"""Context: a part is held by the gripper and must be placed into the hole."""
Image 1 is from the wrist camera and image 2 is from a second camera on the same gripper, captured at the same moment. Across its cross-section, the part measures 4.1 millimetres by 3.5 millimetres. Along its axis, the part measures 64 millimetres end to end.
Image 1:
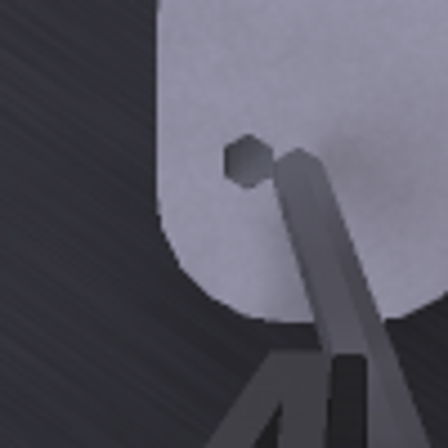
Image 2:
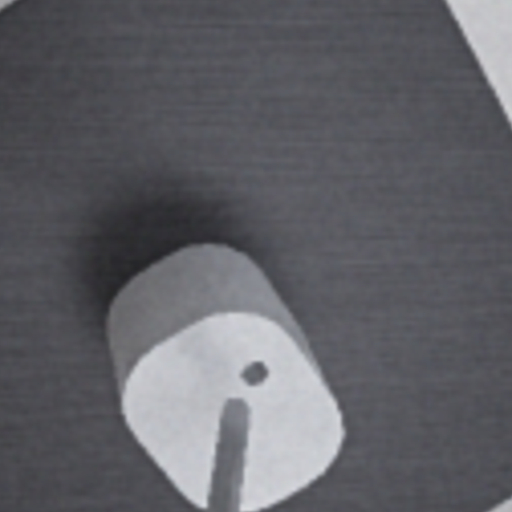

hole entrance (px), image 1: (248, 162)
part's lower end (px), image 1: (297, 172)
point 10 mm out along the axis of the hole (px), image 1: (238, 170)
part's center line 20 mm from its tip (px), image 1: (327, 261)
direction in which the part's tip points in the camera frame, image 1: [-0.15, -0.13, 0.98]
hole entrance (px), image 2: (254, 373)
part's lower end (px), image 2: (236, 408)
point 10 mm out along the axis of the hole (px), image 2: (269, 412)
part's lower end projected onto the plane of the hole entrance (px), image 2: (229, 386)
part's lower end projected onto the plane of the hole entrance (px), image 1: (300, 167)
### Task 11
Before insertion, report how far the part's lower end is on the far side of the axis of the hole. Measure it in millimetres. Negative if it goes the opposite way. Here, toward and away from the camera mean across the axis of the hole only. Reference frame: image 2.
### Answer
1
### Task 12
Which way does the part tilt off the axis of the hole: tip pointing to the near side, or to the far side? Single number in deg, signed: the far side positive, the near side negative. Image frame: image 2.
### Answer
11.3
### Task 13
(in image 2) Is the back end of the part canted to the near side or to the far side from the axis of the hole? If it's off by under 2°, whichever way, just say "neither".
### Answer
near side
